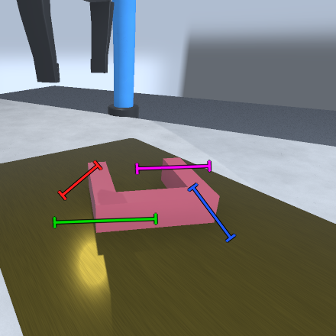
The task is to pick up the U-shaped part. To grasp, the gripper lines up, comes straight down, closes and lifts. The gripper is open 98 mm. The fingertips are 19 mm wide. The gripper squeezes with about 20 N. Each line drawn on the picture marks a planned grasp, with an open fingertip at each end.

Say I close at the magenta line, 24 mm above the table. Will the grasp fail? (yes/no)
no
